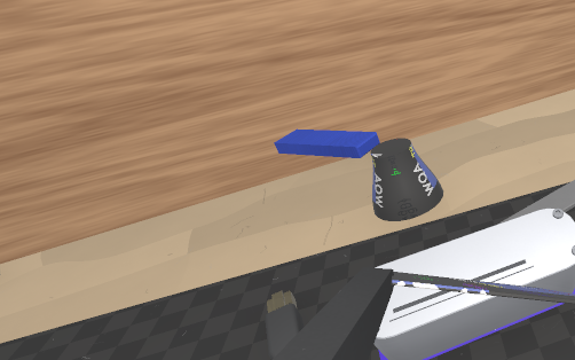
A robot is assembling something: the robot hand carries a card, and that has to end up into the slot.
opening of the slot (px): (461, 285)
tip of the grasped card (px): (467, 281)
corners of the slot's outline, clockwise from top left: (394, 308), (523, 259), (525, 263), (395, 312)
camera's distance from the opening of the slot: 19.0 cm
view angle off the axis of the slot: 24°
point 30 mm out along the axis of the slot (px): (452, 251)
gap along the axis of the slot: 14 mm
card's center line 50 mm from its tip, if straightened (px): (450, 209)
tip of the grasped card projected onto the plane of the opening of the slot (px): (471, 295)
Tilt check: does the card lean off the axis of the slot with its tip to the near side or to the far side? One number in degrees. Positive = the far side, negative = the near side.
+28
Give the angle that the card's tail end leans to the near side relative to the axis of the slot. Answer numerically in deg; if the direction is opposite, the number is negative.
+28
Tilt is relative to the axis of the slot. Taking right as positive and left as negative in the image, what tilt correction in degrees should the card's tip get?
8°
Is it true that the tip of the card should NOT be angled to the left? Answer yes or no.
yes
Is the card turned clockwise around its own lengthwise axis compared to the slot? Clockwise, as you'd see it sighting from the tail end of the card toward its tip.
yes
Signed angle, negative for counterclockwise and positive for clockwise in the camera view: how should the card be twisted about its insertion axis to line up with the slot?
-26°
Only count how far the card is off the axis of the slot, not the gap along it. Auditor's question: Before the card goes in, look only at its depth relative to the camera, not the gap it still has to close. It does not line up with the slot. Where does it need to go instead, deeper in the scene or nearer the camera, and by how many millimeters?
Deeper in the scene, 5 mm
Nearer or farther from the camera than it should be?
nearer
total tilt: 29°
